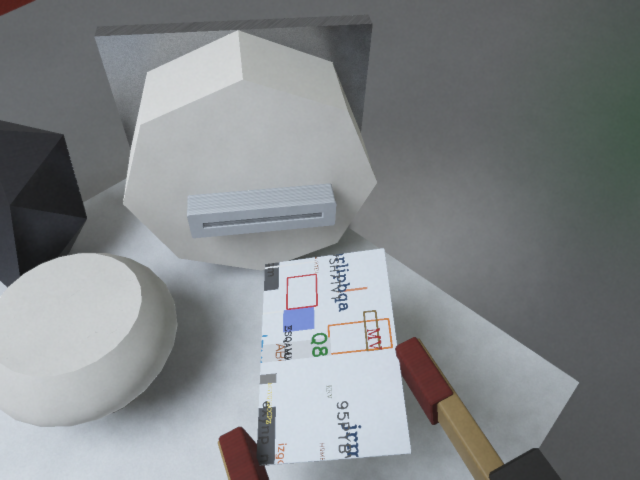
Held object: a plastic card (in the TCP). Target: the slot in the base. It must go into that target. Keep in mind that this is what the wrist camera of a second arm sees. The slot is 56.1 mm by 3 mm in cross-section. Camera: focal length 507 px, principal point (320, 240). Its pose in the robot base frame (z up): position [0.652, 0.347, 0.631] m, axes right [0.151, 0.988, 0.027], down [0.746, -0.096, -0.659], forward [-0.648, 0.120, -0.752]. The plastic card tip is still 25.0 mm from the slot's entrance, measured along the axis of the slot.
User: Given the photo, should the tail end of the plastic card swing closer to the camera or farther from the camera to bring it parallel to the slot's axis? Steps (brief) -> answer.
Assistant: If it were straight, the plastic card would be seen about 52° from end-on
It's seen about 54° from end-on
Its tail end leans 54 - 52 = 2° farther from the camera, so its tip points closer to the camera
Answer: Closer

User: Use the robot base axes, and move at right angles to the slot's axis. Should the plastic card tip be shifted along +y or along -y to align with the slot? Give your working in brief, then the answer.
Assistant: Move right ≈ -24.6 mm, along [0.00, 1.00, 0.09]
Move farther from the camera ≈ -2.7 mm, along [0.00, 0.09, -1.00]
y: -24.6 × 1.0 + -2.7 × 0.09 = -24.8 mm
Answer: -y

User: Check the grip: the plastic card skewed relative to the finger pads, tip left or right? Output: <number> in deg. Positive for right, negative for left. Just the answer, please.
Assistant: 23

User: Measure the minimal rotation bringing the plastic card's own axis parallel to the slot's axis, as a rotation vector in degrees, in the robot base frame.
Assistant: [0, -4, 7]

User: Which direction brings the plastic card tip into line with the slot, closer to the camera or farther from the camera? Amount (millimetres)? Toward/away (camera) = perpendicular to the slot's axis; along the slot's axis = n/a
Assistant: Closer, 2.7 mm

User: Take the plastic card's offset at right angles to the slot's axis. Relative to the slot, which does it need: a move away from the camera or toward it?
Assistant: toward

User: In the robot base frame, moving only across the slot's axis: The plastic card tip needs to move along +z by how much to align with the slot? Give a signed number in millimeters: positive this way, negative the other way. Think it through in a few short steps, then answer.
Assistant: Move right ≈ -24.6 mm, along [0.00, 1.00, 0.09]
Move farther from the camera ≈ -2.7 mm, along [0.00, 0.09, -1.00]
z: -24.6 × 0.09 + -2.7 × -1.0 = 0.5 mm
Answer: 0.5

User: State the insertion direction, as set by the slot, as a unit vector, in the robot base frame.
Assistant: [-1.00, 0.00, 0.00]

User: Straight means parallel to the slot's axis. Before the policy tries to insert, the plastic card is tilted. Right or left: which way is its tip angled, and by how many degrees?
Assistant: Right, 7 degrees

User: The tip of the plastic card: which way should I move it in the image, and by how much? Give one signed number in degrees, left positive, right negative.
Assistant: 7°

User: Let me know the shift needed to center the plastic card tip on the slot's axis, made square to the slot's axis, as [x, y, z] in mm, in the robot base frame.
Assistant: [0.0, -24.7, 0.5]

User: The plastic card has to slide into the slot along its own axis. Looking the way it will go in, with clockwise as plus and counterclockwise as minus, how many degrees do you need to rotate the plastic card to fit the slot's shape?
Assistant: +13°

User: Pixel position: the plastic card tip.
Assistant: (323, 256)

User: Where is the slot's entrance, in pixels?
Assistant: (263, 220)

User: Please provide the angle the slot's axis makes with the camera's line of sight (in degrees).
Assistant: 46°

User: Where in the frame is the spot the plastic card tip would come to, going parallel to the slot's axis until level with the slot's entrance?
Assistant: (315, 216)
